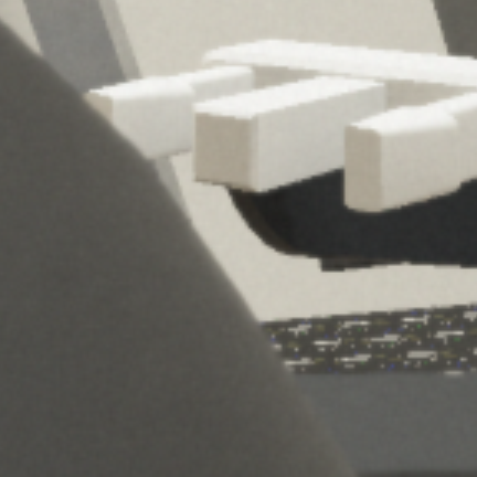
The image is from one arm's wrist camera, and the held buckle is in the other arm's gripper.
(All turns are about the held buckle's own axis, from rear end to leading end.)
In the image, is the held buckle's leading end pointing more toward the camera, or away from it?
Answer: Toward

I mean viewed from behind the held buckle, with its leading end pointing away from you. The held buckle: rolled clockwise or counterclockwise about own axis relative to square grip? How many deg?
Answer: Counterclockwise, 18 degrees

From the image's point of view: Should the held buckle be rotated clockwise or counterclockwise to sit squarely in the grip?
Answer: Counterclockwise

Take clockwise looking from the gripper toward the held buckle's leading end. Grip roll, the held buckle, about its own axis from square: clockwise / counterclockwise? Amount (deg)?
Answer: Counterclockwise, 18 degrees

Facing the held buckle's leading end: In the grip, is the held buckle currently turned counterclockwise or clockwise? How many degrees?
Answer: Clockwise, 18 degrees
